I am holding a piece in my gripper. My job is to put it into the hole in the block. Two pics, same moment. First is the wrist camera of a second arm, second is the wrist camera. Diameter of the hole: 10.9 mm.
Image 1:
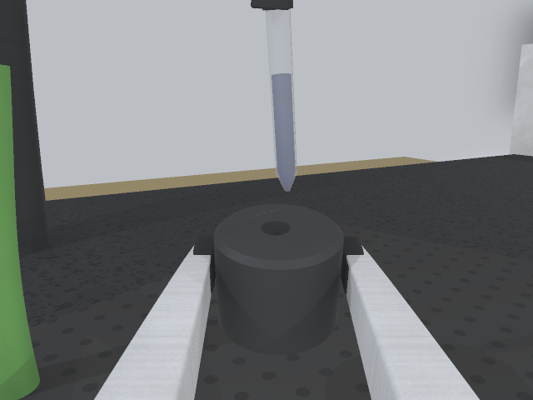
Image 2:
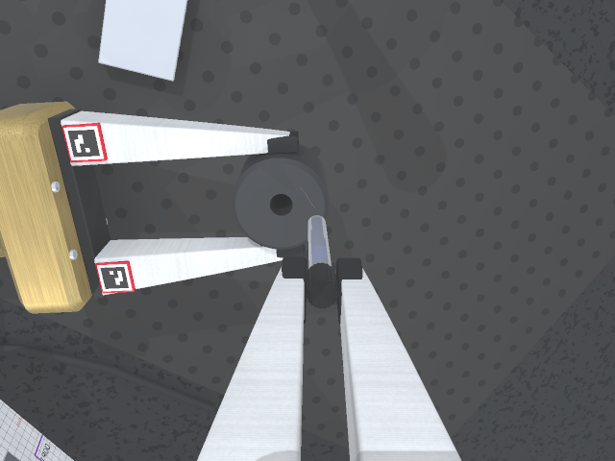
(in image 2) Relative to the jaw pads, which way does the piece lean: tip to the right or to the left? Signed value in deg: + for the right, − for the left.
-1
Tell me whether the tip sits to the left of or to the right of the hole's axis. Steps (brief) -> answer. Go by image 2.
Tip at (316, 218), hole at (281, 204)
Gap along the axis ≈ 7.6 mm
Pushed straight in, it lands at (316, 212)
Its miss has a component of 35.2 px to the right
Scale that way ≈ 2.12 px/mm
Offset = 35.2 / 2.12 = 16.6 mm
Answer: Right
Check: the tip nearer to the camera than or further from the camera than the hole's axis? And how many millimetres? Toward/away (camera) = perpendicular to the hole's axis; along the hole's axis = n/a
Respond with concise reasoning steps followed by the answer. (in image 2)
Image 2: tip at (316, 218), hole at (281, 204)
Image 1: tip at (287, 190), hole at (275, 227)
Let g be the gap along the axis, d the offset away from image 2's camera, and s the offset to the right in image 2
s ≈ 16.6 mm
In image 2 it looks 4.0 mm out along the axis: 0.35 g + 0.93 d - 0.09 s = 4.0
In image 1 it looks 14.4 mm out along the axis: 0.88 g - 0.04 d + 0.47 s = 14.4
Solving: g = 7.6 mm, d = 3.0 mm
Answer: Further, 3.0 mm
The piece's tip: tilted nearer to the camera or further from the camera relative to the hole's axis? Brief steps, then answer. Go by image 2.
Tip at (316, 218)
50 mm back along its center line: (319, 260)
If it were straight, that would be at (318, 269)
The difference has a component of 8.4 px nearer to the camera
At about 2.43 px/mm, that's 8.4 / 2.43 = 3.5 mm
Its tail end leans asin(3.5 / 50) = 4° that way, so its tip points further from the camera
Answer: Further
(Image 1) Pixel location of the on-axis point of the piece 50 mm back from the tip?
(280, 53)
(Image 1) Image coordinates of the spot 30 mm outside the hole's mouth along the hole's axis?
(276, 147)
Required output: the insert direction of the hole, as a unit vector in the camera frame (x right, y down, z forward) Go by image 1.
[0.00, 0.91, 0.42]
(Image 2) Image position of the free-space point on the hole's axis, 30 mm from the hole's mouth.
(277, 230)
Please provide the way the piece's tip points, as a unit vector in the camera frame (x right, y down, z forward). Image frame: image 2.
[-0.01, -0.34, 0.94]
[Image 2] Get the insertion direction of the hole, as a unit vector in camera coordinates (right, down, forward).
[0.00, -0.40, 0.92]
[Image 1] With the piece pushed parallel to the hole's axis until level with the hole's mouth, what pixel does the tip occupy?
(287, 208)
